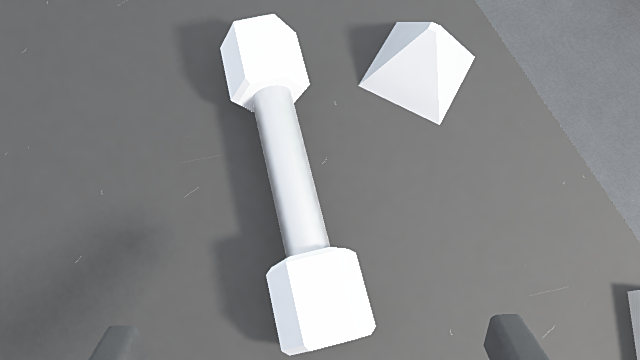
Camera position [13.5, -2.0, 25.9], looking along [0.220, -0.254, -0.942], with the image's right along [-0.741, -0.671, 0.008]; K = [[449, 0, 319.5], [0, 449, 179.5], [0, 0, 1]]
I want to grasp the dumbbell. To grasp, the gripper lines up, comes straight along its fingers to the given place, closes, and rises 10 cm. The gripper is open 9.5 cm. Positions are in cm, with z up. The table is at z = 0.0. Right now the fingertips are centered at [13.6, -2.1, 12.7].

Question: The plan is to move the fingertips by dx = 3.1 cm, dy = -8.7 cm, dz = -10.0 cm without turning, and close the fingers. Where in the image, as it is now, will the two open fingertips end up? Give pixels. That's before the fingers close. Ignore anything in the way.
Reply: [294, 176] and [466, 172]

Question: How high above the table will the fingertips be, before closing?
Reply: 2.8 cm

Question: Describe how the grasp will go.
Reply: A finger hits the dumbbell on the way in.

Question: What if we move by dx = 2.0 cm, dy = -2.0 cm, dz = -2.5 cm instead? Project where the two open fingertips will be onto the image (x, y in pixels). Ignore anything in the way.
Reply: [174, 256] and [445, 248]
